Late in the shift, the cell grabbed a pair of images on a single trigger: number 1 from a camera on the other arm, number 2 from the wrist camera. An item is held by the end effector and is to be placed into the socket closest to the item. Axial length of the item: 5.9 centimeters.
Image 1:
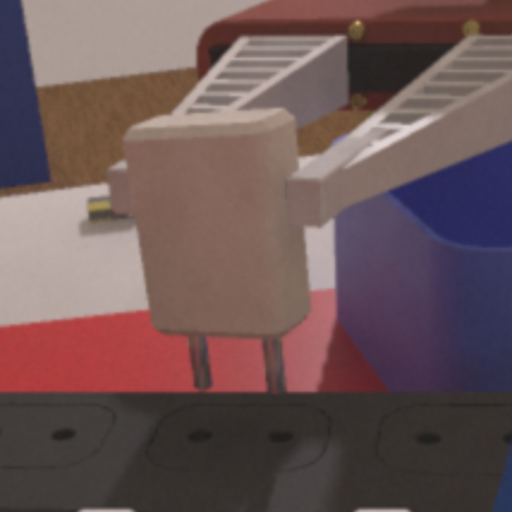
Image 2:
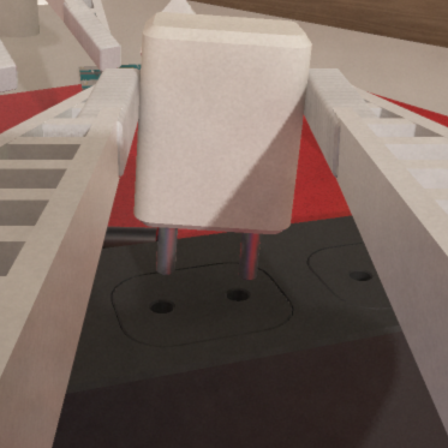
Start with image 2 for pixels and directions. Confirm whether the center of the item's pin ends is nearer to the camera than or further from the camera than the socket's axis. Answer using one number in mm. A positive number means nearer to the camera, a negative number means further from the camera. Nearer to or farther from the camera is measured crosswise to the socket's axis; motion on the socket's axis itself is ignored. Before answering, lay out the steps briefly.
Image 2: tip at (206, 273), socket at (200, 300)
Image 1: tip at (239, 390), socket at (239, 435)
Let g be the gap along the axis, d the offset away from image 2's camera, and s the offset to the right in image 2
s ≈ 1.3 mm
In image 2 it looks 5.9 mm out along the axis: 0.86 g + 0.51 d = 5.9
In image 1 it looks 10.3 mm out along the axis: 0.89 g - 0.4 d + 0.22 s = 10.3
Solving: g = 9.4 mm, d = -4.2 mm
=> 4.2

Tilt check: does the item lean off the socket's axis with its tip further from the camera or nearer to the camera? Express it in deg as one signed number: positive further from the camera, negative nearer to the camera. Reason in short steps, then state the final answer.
If it were straight, the item would be seen about 61° from end-on
It's seen about 59° from end-on
Its tail end leans 61 - 59 = 2° nearer to the camera, so its tip points further from the camera
=> 2

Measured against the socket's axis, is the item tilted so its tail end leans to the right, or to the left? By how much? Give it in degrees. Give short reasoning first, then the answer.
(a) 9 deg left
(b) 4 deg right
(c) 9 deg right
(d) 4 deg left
Tip at (206, 273)
50 mm back along its center line: (223, 66)
If it were straight, that would be at (207, 62)
The difference has a component of 16.6 px to the right
At about 4.71 px/mm, that's 16.6 / 4.71 = 3.5 mm
Its tail end leans asin(3.5 / 50) = 4° that way, so its tip points to the left
=> b

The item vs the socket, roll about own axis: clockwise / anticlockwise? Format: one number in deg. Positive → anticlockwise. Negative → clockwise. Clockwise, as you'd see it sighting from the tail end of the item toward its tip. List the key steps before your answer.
Across its tip, its midline runs from (156, 270) to (256, 277)
Matched to the socket, that would run from (157, 278) to (253, 269)
So it's rolled about 17° clockwise
=> -17

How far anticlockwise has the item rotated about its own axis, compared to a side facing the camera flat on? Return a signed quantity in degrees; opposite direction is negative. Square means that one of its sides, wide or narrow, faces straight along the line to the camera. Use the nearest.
3

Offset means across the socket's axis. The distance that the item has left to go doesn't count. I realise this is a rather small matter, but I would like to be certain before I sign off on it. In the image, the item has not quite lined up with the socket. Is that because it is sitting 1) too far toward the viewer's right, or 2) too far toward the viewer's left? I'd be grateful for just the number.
1

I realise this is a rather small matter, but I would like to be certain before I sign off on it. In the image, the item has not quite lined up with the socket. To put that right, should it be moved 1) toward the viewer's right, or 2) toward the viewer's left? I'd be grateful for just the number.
2
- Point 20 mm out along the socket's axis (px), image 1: (232, 355)
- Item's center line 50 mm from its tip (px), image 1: (212, 164)
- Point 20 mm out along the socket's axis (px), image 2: (200, 223)
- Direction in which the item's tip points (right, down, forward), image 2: [-0.07, 0.95, 0.31]
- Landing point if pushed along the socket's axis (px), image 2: (206, 310)
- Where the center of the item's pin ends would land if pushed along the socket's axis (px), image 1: (242, 426)
